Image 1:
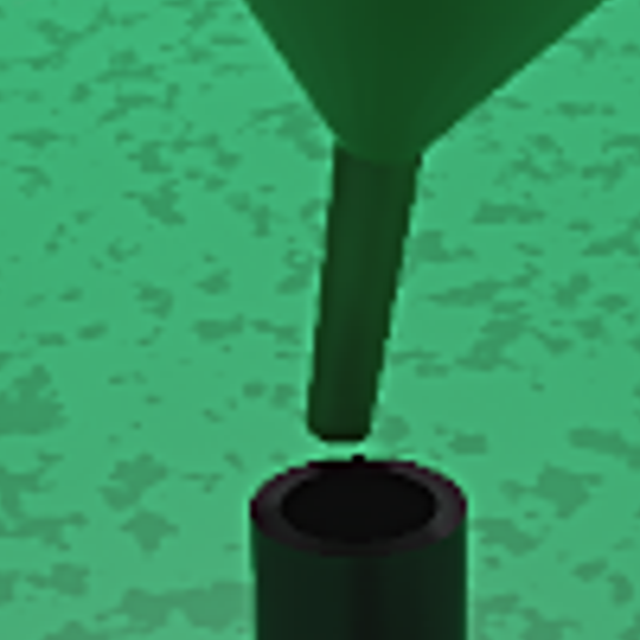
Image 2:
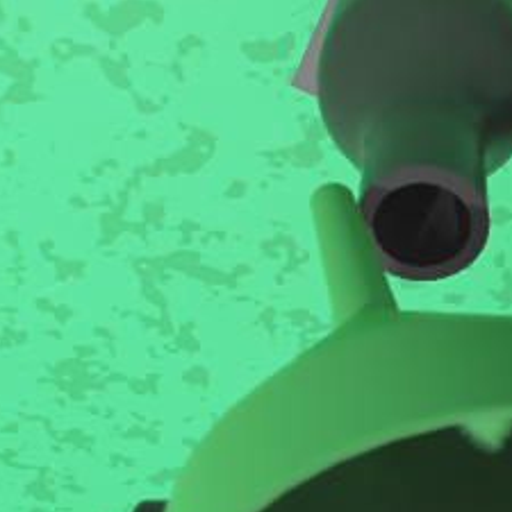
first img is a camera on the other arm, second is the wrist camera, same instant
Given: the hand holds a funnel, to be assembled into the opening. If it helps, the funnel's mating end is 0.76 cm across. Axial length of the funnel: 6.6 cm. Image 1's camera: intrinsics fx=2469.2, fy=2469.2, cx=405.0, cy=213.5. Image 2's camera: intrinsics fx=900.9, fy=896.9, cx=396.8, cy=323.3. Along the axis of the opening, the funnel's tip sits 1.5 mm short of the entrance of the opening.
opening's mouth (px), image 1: (358, 504)
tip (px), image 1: (338, 424)
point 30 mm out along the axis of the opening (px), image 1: (353, 173)
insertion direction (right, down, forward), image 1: [0.01, 0.93, 0.36]
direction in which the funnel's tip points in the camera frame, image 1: [-0.13, 0.83, 0.54]
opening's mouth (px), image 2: (421, 226)
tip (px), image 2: (332, 202)
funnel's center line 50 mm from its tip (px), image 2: (413, 470)
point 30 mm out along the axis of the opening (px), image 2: (415, 369)
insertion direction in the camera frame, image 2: [0.05, -0.62, 0.79]
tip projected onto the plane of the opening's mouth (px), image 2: (333, 196)
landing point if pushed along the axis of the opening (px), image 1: (338, 439)
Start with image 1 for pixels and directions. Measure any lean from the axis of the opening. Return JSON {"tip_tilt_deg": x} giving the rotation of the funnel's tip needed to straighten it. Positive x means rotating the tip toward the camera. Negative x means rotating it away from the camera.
{"tip_tilt_deg": 12}
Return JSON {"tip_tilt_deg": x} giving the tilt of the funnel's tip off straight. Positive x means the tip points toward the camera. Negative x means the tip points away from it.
{"tip_tilt_deg": -12}
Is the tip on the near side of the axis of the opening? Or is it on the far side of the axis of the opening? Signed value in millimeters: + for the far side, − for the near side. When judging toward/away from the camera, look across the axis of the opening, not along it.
12.6
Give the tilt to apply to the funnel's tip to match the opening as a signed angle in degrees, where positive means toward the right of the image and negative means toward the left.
+8°
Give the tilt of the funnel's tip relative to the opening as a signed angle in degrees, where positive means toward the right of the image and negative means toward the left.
-8°
